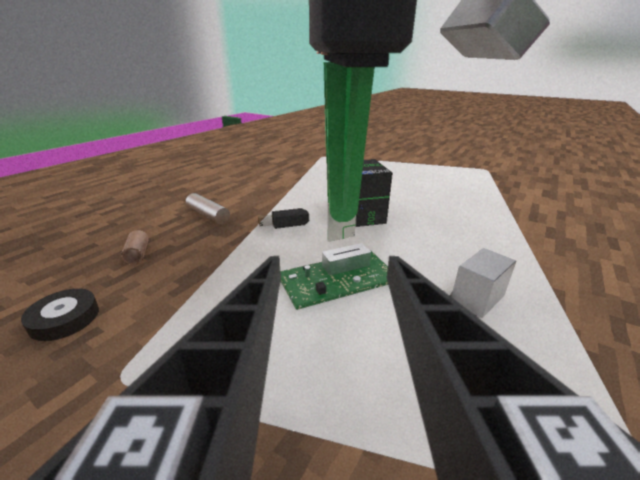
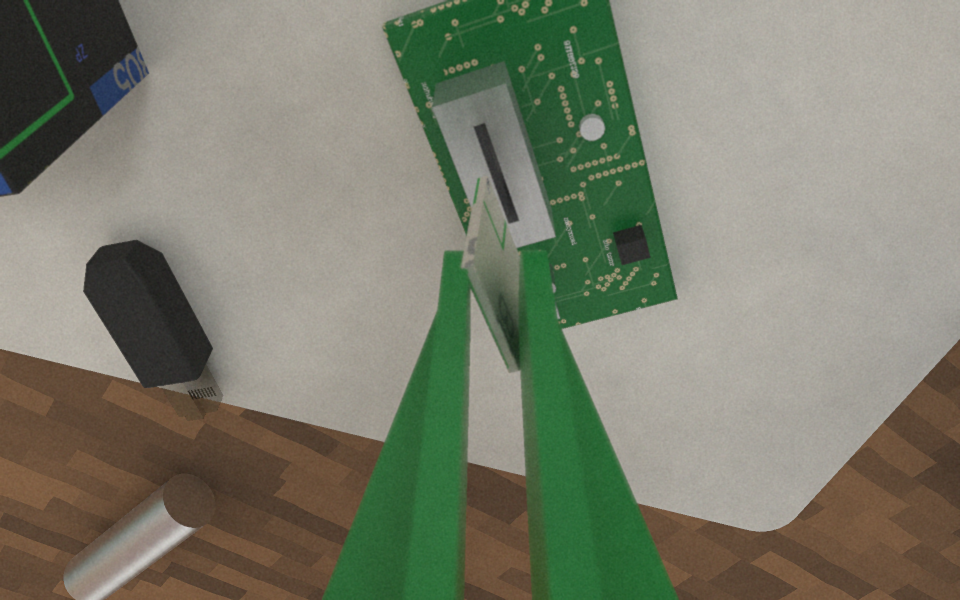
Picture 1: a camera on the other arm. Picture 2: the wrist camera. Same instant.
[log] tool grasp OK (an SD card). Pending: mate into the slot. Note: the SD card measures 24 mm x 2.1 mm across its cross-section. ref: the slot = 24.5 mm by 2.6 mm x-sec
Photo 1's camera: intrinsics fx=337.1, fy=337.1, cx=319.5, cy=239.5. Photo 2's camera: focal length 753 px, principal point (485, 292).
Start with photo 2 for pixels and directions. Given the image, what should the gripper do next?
Swing the SD card's back end 4° right, pivoting on its leading end. Move the SD card 1 mm left and 5 mm toward the camera. Then push it straight in.
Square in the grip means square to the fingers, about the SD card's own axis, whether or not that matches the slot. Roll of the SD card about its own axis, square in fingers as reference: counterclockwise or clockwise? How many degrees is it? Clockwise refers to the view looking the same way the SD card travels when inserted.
Counterclockwise, 20°
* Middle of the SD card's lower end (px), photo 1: (341, 238)
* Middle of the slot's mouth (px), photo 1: (346, 251)
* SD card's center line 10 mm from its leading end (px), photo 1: (341, 227)
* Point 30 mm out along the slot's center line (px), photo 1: (348, 219)
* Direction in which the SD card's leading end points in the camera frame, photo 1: [0.01, 0.90, 0.43]
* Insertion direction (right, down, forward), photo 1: [-0.01, 0.87, 0.49]
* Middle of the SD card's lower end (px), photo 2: (502, 226)
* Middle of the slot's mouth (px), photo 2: (497, 175)
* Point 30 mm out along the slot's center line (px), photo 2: (499, 249)
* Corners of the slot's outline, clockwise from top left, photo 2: (473, 126), (485, 122), (519, 220), (508, 224)
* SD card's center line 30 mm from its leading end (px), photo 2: (492, 315)
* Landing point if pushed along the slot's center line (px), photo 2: (501, 196)
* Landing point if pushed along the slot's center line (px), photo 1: (340, 252)
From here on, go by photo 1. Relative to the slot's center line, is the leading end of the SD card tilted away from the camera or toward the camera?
Toward
